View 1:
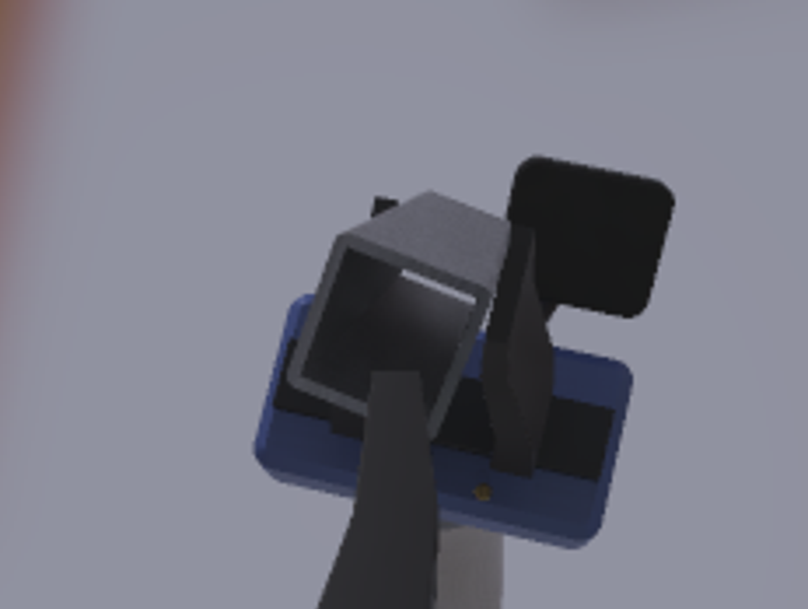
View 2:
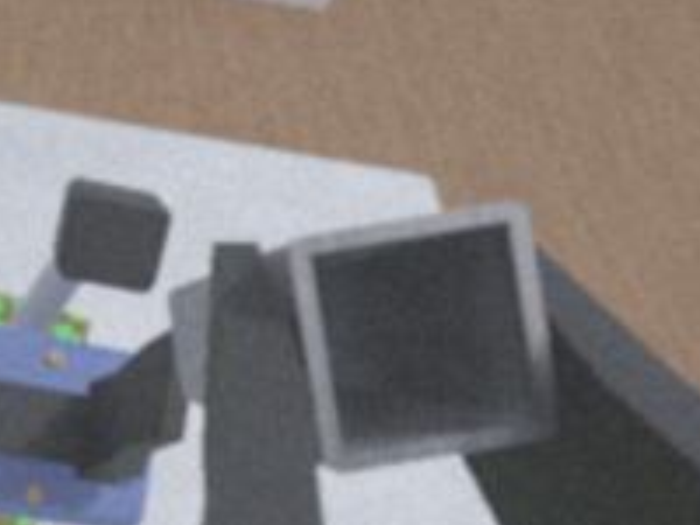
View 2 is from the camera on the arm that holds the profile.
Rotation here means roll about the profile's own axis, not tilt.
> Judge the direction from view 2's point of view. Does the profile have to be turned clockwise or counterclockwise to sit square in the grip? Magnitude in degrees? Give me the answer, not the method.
Clockwise, 10°
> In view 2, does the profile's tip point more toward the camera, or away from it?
Away
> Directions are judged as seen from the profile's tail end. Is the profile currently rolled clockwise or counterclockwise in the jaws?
Counterclockwise
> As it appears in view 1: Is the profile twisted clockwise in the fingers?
Yes
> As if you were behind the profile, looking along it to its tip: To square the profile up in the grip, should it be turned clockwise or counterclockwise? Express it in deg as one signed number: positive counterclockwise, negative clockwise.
-10
